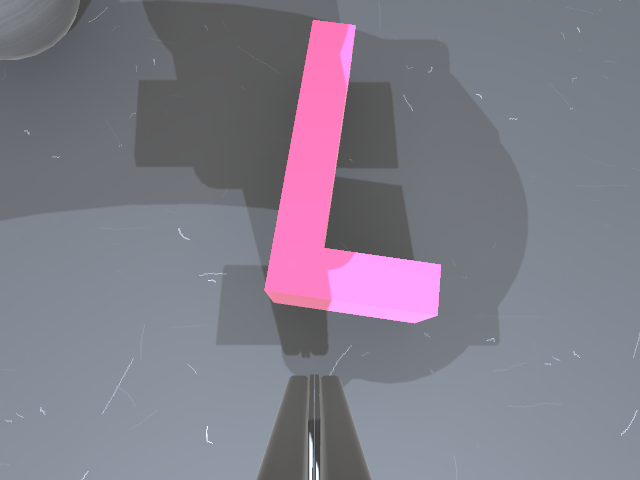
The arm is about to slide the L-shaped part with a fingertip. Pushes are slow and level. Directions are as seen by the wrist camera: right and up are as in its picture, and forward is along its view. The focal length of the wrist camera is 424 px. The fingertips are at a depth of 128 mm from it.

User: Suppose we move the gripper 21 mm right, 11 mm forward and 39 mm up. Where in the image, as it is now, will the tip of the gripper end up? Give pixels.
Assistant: [377, 267]

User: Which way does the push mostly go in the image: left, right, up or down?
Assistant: up

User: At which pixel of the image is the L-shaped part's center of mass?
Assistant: [329, 196]

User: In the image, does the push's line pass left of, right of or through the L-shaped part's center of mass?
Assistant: Right of it

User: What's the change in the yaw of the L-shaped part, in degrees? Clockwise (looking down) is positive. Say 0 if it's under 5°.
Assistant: -14
